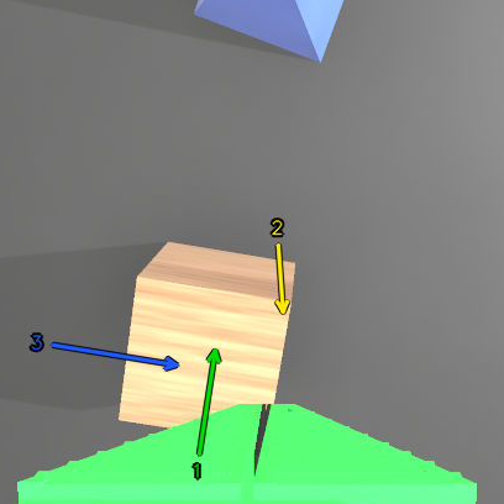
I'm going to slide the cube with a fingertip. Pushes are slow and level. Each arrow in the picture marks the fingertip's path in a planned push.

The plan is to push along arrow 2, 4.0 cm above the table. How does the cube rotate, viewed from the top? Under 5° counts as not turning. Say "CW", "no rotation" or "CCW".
CW
